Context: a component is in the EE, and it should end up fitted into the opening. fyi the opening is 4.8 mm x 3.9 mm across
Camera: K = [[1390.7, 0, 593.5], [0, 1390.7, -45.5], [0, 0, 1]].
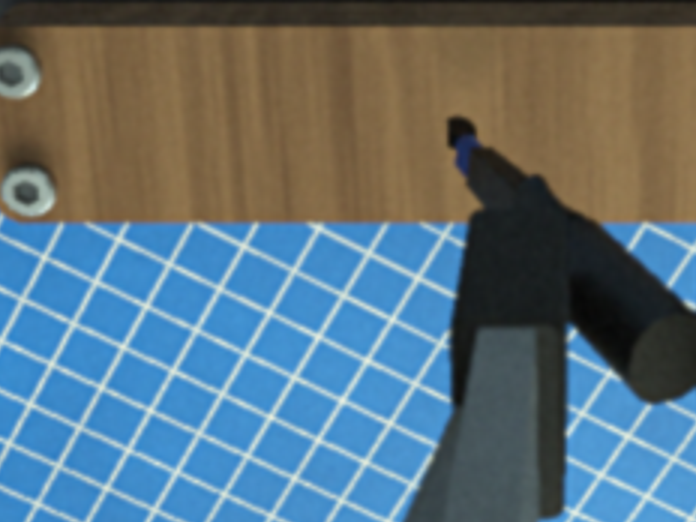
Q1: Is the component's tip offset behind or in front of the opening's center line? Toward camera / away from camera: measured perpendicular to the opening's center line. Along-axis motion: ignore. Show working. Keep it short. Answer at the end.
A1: Tip at (464, 151), opening at (458, 133)
Gap along the axis ≈ 6.4 mm
Pushed straight in, it lands at (468, 129)
Its miss has a component of 5.4 px toward the viewer
Scale that way ≈ 7.2 px/mm
Offset = 5.4 / 7.2 = 0.8 mm
So: in front
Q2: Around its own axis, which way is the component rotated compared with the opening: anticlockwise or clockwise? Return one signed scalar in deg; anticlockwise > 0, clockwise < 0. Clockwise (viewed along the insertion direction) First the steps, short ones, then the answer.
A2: Across its tip, its midline runs from (462, 167) to (466, 135)
Matched to the opening, that would run from (465, 167) to (463, 135)
So it's rolled about 9° clockwise
So: -9
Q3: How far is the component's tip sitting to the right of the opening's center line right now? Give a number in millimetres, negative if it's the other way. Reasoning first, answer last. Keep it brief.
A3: Tip at (464, 151), opening at (458, 133)
Gap along the axis ≈ 6.4 mm
Pushed straight in, it lands at (468, 129)
Its miss has a component of 9.5 px to the right
Scale that way ≈ 7.91 px/mm
Offset = 9.5 / 7.91 = 1.2 mm
So: 1.2
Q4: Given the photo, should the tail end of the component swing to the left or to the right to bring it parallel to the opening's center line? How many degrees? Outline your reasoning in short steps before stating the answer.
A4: Tip at (464, 151)
50 mm back along its center line: (670, 358)
If it were straight, that would be at (414, 400)
The difference has a component of 245.7 px to the right
At about 11.08 px/mm, that's 245.7 / 11.08 = 22.2 mm
Its tail end leans asin(22.2 / 50) = 26° that way, so its tip points to the left
So: left, 26 degrees
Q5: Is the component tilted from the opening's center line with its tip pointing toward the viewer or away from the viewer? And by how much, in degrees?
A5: away, 7 degrees
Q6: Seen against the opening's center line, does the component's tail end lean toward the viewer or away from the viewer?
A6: toward
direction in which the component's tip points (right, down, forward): [-0.46, -0.26, 0.85]
